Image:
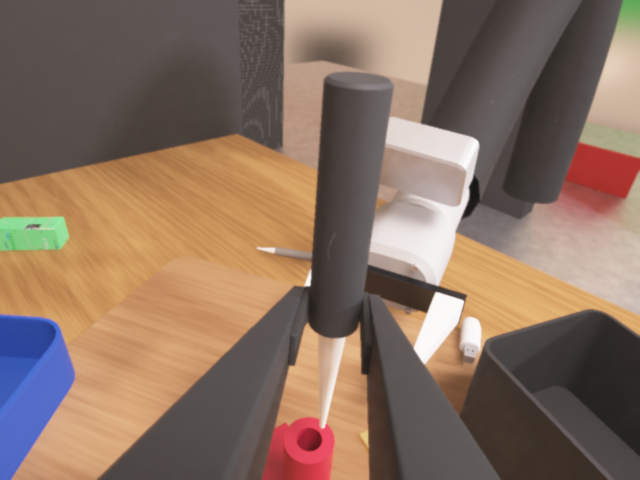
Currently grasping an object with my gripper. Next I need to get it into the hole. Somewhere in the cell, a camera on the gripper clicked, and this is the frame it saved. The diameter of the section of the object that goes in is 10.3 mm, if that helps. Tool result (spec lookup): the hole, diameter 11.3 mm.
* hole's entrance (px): (309, 439)
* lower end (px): (322, 426)
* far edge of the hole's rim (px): (310, 427)
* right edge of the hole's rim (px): (322, 440)
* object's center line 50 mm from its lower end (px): (332, 331)
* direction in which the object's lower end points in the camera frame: [-0.07, 0.86, 0.51]
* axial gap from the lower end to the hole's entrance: 18 mm
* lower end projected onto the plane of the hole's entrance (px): (319, 453)
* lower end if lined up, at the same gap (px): (311, 411)

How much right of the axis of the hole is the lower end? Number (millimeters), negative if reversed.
+5

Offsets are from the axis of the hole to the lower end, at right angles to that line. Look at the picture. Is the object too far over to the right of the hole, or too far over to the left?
right

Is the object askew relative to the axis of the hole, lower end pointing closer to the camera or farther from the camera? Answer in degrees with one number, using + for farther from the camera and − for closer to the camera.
0

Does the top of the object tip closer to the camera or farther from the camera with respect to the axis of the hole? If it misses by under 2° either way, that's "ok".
ok

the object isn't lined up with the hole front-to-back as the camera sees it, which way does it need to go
back, away from the camera

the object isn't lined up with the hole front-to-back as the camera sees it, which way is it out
forward, toward the camera

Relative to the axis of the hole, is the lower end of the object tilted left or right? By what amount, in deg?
0°

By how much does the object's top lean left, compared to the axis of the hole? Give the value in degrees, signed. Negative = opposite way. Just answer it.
0
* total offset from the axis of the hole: 8 mm
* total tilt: 1°
